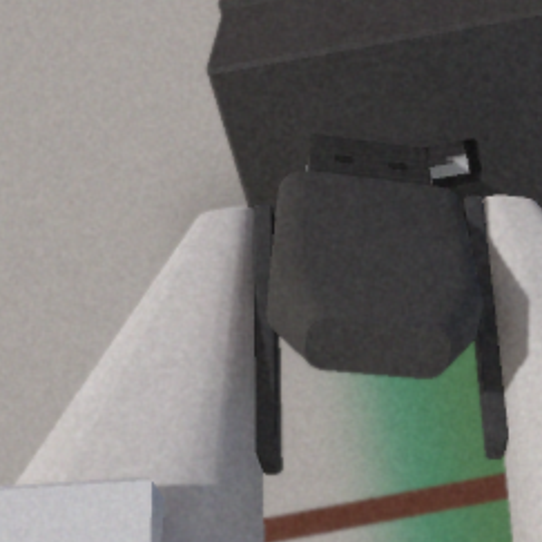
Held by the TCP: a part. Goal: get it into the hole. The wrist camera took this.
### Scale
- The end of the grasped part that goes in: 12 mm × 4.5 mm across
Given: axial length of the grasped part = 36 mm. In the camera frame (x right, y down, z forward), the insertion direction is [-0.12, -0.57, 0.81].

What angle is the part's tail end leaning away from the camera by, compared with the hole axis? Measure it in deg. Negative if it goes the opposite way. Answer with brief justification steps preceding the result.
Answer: Tip at [366, 160]
30 mm back along its center line: [375, 310]
If it were straight, that would be at [375, 310]
The difference has a component of 0.0 px towards the camera
At about 10.57 px/mm, that's 0.0 / 10.57 = 0.0 mm
Its tail end leans asin(0.0 / 30) = 0° that way
Final answer: 0
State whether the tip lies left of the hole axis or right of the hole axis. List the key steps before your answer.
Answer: Tip at [366, 160], hole at [422, 170]
Gap along the axis ≈ 0.1 mm
Pushed straight in, it lands at [366, 160]
Its miss has a component of 54.4 px left
Scale that way ≈ 9.61 px/mm
Offset = 54.4 / 9.61 = 5.7 mm
Final answer: left
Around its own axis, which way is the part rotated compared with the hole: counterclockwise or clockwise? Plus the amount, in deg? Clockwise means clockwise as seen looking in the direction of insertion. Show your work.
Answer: Across its tip, its midline runs from [308, 153] to [424, 167]
Matched to the hole, that would run from [309, 171] to [423, 150]
So it's rolled about 19° clockwise
Final answer: clockwise, 19 degrees
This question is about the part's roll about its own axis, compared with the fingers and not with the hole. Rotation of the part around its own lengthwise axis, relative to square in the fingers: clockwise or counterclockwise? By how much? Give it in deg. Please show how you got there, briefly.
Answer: Across its tip, its midline runs from [308, 153] to [424, 167]
Square in the fingers, that would run from [308, 162] to [424, 158]
So it's rolled about 10° clockwise
Final answer: clockwise, 10 degrees
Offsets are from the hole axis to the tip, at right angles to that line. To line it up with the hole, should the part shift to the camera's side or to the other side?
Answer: the other side
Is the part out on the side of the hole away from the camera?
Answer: No
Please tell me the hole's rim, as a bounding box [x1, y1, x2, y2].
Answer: [359, 137, 484, 201]
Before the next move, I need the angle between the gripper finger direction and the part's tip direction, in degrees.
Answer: 31 degrees
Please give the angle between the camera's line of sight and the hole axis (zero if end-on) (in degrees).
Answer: 24 degrees
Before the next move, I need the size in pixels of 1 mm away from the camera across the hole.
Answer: 8.9
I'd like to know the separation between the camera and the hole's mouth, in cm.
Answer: 11.8 cm
